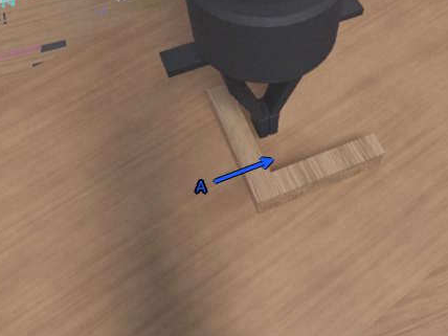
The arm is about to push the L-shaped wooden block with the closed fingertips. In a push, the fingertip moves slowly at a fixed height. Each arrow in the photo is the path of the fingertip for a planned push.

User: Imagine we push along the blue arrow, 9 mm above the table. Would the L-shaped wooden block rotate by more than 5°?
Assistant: No.

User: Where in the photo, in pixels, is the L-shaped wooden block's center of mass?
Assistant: (279, 156)

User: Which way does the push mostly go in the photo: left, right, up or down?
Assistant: right
